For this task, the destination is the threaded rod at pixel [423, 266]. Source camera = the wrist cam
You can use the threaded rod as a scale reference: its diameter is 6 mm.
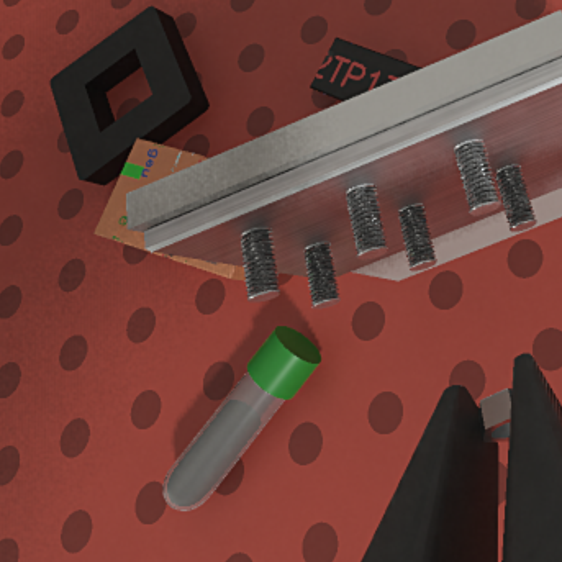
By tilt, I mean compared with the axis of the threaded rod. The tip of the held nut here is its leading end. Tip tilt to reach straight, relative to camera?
17° toward the camera.

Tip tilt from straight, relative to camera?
17° away from the camera.

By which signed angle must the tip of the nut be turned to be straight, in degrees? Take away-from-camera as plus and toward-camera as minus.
-17°

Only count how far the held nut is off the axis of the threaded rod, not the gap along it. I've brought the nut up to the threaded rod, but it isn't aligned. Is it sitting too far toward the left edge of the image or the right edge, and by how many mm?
The right edge, 9.3 mm

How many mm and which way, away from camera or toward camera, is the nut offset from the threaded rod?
12.4 mm toward the camera.

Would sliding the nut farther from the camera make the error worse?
No
